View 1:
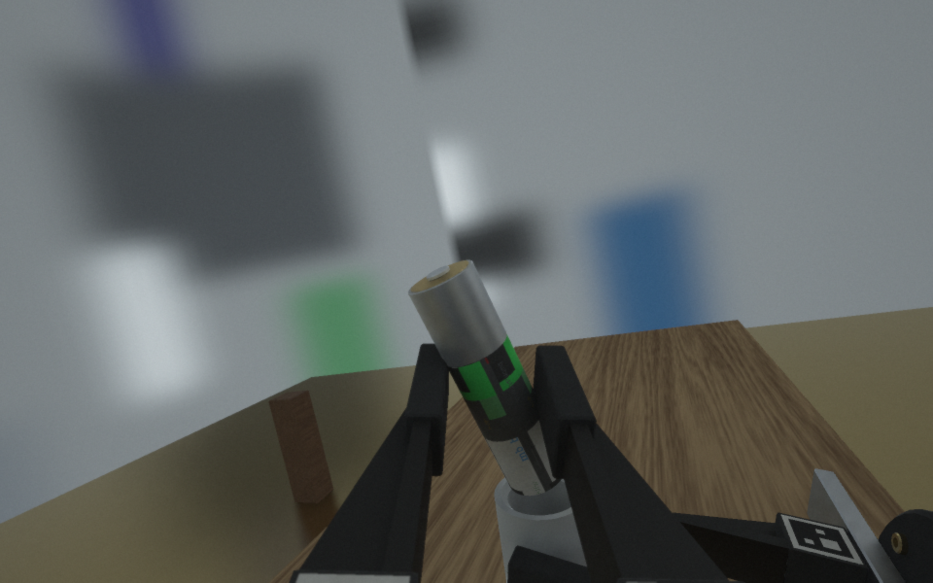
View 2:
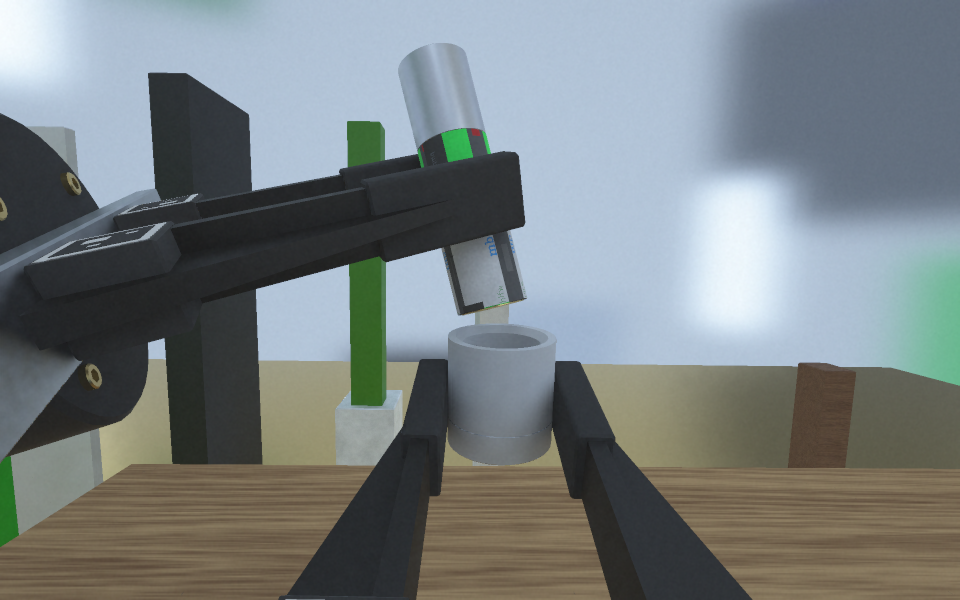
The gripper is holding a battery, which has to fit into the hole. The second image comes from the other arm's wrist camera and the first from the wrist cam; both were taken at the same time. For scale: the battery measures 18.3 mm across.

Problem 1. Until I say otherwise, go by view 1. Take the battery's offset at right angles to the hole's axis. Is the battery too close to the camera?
Yes.

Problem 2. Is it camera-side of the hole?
Yes.

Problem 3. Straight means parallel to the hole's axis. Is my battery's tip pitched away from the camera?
Yes.

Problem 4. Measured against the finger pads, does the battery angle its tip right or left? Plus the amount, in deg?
26° right

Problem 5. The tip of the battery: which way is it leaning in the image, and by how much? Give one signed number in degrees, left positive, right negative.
-16°
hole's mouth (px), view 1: [540, 490]
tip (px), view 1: [537, 472]
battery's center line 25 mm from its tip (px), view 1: [503, 402]
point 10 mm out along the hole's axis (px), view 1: [536, 459]
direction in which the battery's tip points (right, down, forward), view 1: [0.43, 0.87, 0.25]
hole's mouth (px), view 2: [501, 335]
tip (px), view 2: [492, 308]
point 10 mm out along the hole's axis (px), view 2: [502, 297]
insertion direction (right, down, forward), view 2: [-0.01, 0.98, 0.20]
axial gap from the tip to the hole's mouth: 7.4 mm
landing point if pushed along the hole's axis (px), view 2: [492, 336]
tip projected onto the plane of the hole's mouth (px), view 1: [540, 495]

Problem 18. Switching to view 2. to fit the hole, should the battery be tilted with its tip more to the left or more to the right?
left

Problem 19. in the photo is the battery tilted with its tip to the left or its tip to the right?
right
